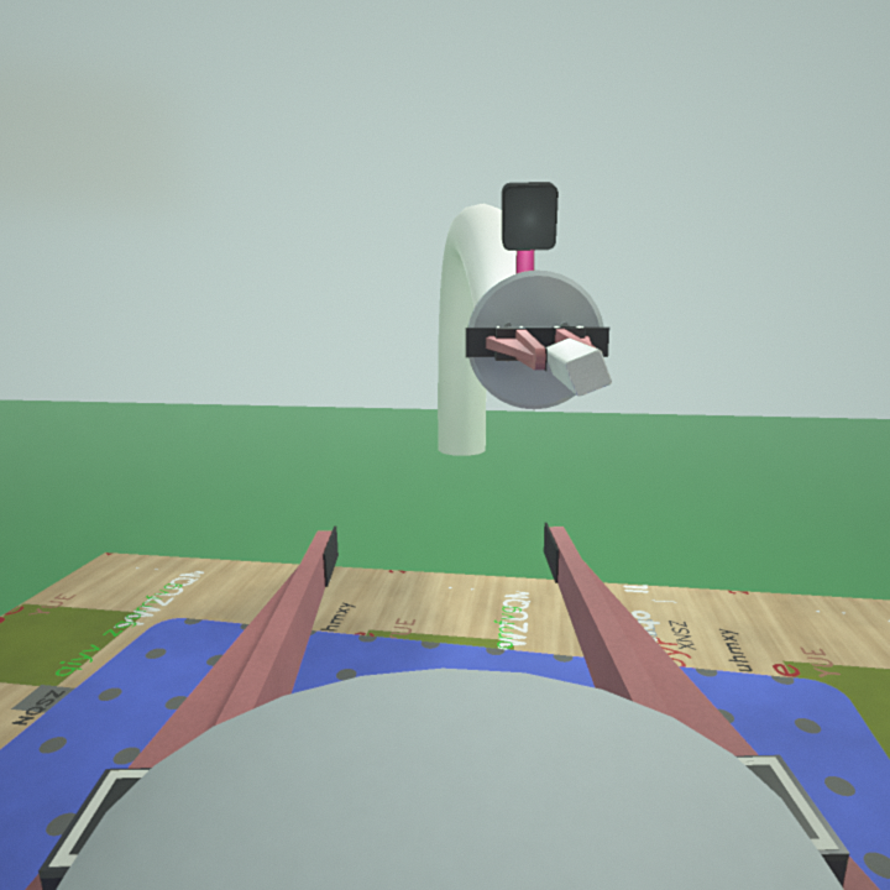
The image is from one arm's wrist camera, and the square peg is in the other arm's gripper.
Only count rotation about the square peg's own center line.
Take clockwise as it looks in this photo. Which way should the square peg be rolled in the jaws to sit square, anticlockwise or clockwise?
clockwise
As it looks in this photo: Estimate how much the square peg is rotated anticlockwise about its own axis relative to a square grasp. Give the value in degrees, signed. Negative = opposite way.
22
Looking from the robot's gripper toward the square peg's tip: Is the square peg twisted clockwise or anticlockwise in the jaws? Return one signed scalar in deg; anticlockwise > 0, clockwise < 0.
-22
